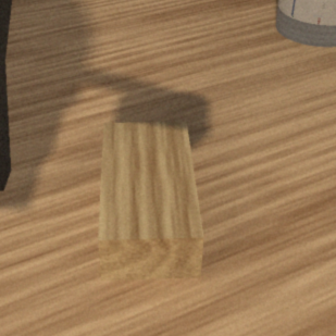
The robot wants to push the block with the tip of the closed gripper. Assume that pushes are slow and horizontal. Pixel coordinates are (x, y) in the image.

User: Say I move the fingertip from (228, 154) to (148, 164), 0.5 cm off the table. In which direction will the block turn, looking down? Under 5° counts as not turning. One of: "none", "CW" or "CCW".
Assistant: CCW
